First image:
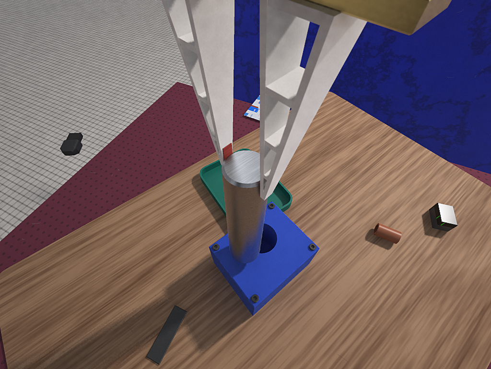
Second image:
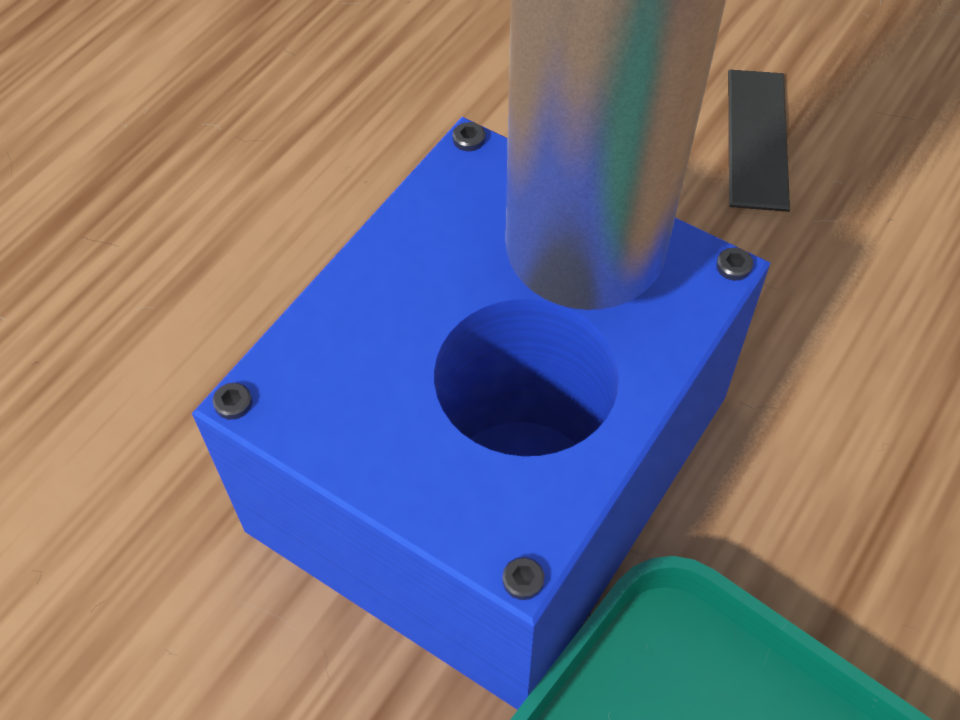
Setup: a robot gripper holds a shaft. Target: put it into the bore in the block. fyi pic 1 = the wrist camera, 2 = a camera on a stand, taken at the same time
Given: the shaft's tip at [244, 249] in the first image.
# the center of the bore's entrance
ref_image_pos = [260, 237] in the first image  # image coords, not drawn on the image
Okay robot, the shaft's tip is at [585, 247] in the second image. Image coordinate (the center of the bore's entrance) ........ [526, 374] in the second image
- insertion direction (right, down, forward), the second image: [0.01, 0.54, 0.84]
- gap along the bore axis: 11 mm
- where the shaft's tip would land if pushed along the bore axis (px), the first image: [244, 252]
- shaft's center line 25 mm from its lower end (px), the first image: [245, 237]
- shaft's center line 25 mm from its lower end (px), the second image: [596, 160]
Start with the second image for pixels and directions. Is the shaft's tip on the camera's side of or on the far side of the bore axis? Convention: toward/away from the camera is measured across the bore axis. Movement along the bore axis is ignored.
far side
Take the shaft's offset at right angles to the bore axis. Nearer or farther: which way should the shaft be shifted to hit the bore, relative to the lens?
Nearer
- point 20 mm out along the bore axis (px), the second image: [529, 312]
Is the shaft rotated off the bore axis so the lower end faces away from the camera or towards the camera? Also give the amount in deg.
2.7° away
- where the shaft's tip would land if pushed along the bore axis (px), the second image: [581, 282]
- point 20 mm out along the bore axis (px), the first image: [262, 229]
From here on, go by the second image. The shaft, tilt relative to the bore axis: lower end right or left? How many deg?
0.4° left
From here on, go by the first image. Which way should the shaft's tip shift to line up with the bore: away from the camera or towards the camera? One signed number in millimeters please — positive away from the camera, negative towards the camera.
18
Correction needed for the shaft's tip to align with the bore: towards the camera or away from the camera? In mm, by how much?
18 mm away
